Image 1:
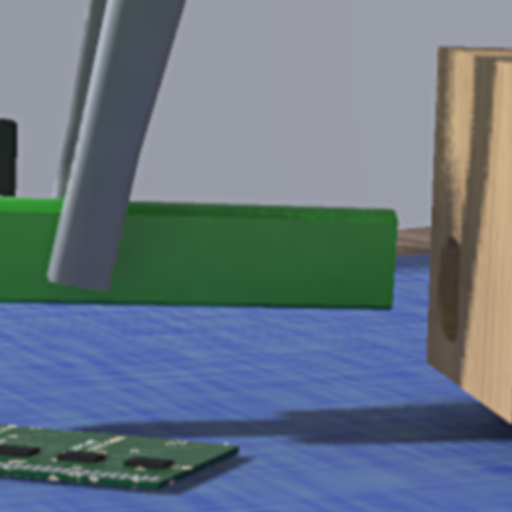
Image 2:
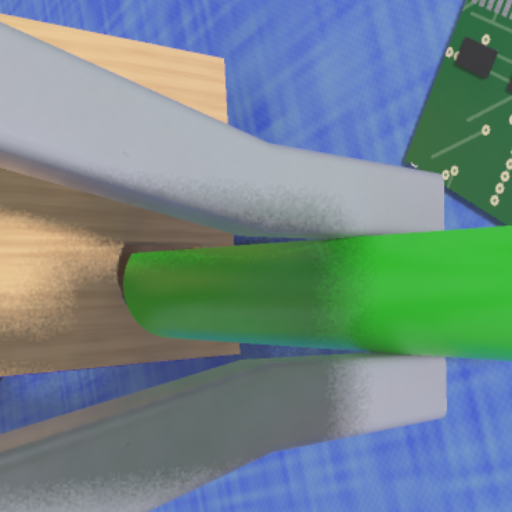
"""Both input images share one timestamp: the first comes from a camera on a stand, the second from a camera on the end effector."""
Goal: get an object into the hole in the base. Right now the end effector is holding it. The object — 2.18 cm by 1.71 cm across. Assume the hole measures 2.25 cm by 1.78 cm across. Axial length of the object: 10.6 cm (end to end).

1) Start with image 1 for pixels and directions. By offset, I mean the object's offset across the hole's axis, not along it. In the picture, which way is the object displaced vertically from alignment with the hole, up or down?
Up

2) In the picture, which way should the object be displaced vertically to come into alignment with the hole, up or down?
Down

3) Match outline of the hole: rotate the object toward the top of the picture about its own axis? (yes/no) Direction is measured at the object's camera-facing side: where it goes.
yes

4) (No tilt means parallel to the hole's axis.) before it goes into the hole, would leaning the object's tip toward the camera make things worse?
yes

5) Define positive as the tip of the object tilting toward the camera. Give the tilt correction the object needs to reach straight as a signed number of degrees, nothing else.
-3

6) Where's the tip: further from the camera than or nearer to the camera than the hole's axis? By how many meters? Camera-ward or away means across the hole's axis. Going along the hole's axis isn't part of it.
further, 0.002 m

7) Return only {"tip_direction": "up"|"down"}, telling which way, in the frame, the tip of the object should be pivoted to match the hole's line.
{"tip_direction": "up"}

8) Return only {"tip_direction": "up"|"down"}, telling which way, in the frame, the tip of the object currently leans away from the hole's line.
{"tip_direction": "down"}
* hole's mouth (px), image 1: (450, 290)
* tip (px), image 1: (390, 259)
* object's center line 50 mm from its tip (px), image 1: (150, 253)
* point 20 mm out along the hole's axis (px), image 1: (357, 291)
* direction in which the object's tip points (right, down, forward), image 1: [0.95, 0.05, 0.32]
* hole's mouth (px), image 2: (165, 274)
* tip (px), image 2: (172, 284)
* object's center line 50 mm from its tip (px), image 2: (333, 282)
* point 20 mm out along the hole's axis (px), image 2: (218, 268)
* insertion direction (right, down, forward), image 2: [-0.71, 0.06, 0.71]
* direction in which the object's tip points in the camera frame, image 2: [-0.69, 0.01, 0.72]
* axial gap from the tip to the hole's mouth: 0.013 m
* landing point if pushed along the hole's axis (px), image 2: (140, 288)
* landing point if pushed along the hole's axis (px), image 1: (448, 259)

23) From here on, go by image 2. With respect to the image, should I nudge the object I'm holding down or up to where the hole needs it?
up
